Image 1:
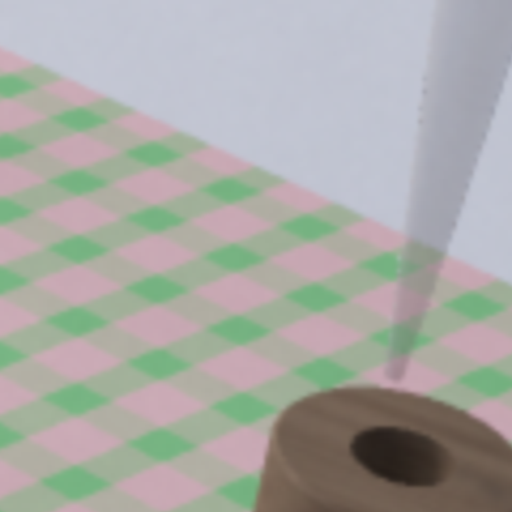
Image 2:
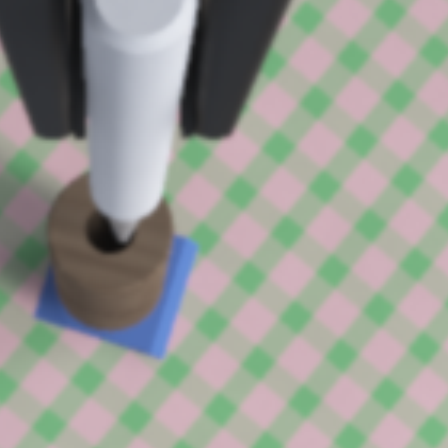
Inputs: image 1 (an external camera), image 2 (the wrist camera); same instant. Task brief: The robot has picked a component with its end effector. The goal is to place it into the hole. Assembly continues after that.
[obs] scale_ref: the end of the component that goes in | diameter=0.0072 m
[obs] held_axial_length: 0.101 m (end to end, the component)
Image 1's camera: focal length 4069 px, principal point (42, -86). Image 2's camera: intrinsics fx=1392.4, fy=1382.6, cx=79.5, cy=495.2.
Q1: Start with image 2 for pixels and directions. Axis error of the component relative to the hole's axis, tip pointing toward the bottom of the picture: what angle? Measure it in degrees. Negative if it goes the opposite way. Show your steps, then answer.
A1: Tip at (122, 237)
50 mm back along its center line: (128, 154)
If it were straight, that would be at (128, 134)
The difference has a component of 20.5 px toward the bottom of the picture
At about 8.58 px/mm, that's 20.5 / 8.58 = 2.4 mm
Its tail end leans asin(2.4 / 50) = 3° that way, so its tip points toward the top of the picture
Answer: -3

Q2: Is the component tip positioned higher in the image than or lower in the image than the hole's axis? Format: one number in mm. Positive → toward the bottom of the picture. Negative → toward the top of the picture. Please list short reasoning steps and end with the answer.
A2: Tip at (122, 237), hole at (110, 229)
Gap along the axis ≈ 5.0 mm
Pushed straight in, it lands at (122, 244)
Its miss has a component of 15.7 px toward the bottom of the picture
Scale that way ≈ 6.39 px/mm
Offset = 15.7 / 6.39 = 2.5 mm
Answer: 2.5
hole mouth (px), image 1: (403, 456)
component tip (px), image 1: (393, 376)
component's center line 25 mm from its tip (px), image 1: (466, 68)
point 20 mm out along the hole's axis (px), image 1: (461, 219)
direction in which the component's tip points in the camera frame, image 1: [-0.17, 0.91, 0.37]
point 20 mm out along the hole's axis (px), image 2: (110, 194)
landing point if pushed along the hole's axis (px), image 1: (379, 433)

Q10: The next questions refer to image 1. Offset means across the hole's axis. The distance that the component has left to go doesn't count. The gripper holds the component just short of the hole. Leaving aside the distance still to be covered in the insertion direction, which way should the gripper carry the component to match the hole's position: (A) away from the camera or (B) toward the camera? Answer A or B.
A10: B

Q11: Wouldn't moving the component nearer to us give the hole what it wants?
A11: Yes
